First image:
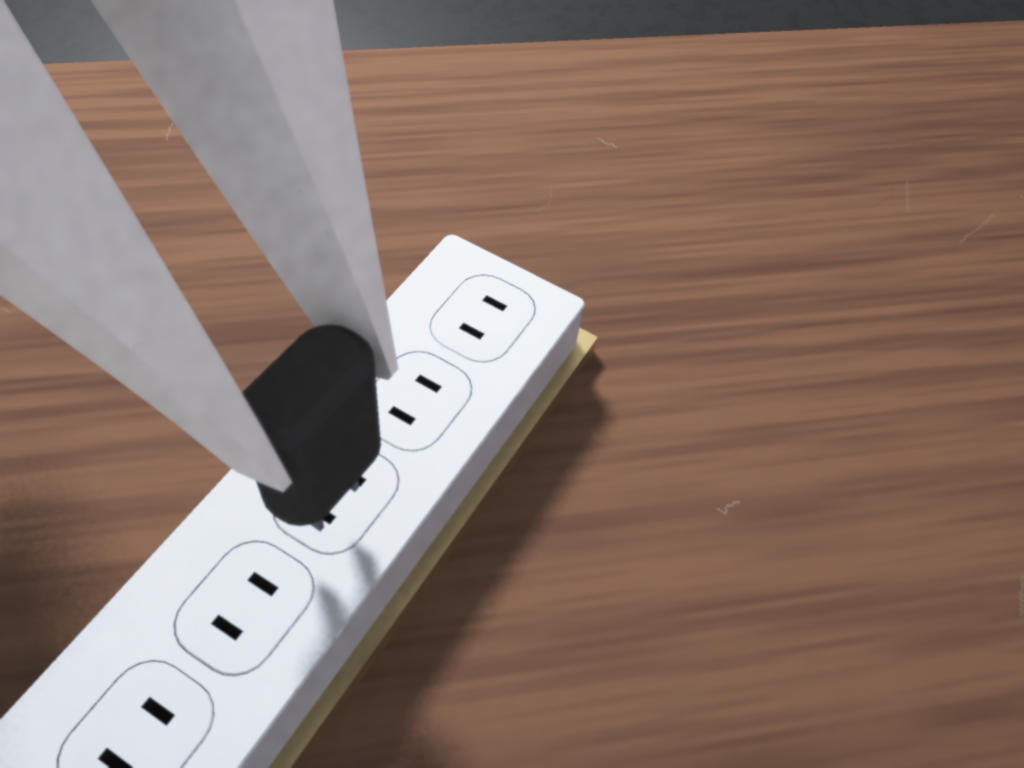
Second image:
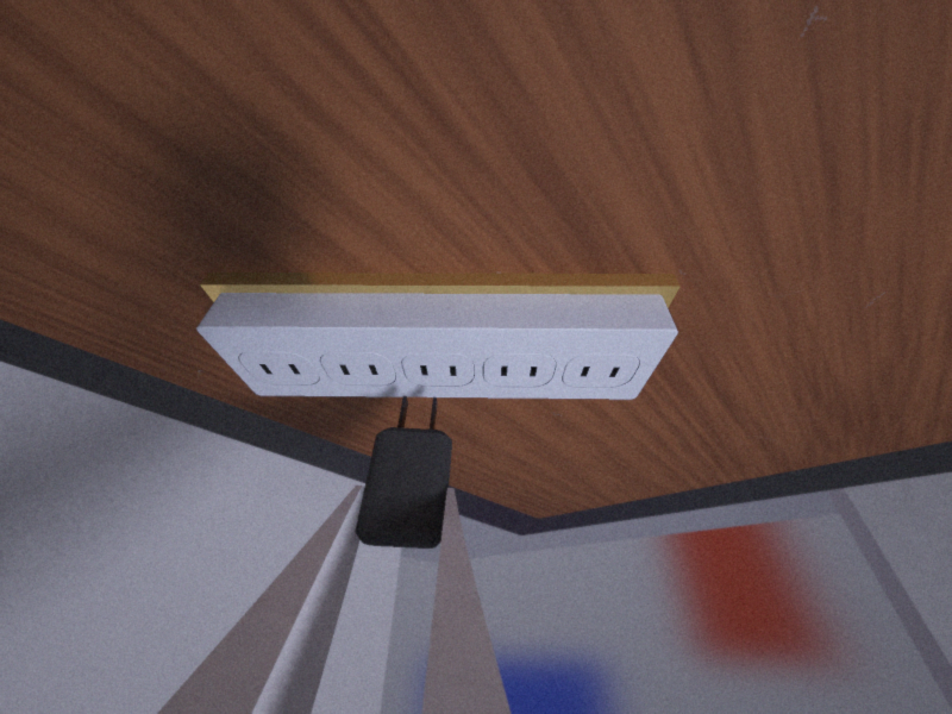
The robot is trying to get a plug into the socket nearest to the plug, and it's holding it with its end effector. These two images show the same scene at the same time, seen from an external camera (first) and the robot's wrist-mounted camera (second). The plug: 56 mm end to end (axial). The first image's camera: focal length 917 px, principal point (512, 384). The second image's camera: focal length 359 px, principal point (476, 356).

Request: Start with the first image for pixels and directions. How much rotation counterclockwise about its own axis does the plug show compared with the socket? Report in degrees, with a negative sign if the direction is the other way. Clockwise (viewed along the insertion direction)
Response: -3
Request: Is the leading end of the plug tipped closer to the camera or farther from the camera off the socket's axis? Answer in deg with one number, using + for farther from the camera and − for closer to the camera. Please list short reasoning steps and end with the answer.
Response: If it were straight, the plug would be seen about 28° from end-on
It's seen about 26° from end-on
Its back end leans 28 - 26 = 2° closer to the camera, so its leading end points farther from the camera
Answer: 2
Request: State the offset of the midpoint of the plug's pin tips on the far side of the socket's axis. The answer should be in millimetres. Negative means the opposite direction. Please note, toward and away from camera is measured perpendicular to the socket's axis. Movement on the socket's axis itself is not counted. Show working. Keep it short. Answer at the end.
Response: The first image: leading end at (329, 503), socket at (336, 494)
The second image: leading end at (420, 399), socket at (438, 370)
Let g be the gap along the axis, d the offset away from the first image's camera, and s the offset to the right in the first image
s ≈ -2.1 mm
In the first image it looks -1.7 mm out along the axis: 0.47 g + 0.88 d + 0.01 s = -1.7
In the second image it looks 13.0 mm out along the axis: 0.82 g - 0.48 d + 0.32 s = 13.0
Solving: g = 11.9 mm, d = -8.2 mm
Answer: -8.2
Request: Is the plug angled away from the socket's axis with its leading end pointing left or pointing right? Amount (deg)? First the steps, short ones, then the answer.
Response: Leading end at (329, 503)
50 mm back along its center line: (307, 392)
If it were straight, that would be at (305, 385)
The difference has a component of 0.9 px right
At about 5.27 px/mm, that's 0.9 / 5.27 = 0.2 mm
Its back end leans asin(0.2 / 50) = 0° that way
Answer: 0 deg
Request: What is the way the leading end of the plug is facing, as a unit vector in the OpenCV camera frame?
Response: [-0.08, 0.54, 0.84]
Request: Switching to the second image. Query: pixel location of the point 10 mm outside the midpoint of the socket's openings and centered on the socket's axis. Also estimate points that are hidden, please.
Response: (436, 389)
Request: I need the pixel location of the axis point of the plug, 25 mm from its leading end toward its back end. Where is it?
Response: (412, 455)
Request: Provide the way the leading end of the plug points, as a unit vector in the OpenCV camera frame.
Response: [0.04, -0.80, 0.59]
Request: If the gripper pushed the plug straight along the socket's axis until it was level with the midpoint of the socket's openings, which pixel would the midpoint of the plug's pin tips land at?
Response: (423, 376)
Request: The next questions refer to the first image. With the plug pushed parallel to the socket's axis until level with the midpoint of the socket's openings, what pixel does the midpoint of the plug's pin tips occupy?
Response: (334, 525)
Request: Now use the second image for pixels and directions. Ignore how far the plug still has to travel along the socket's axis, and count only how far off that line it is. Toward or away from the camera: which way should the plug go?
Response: Toward the camera
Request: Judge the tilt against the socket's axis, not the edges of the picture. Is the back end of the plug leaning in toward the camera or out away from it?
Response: away
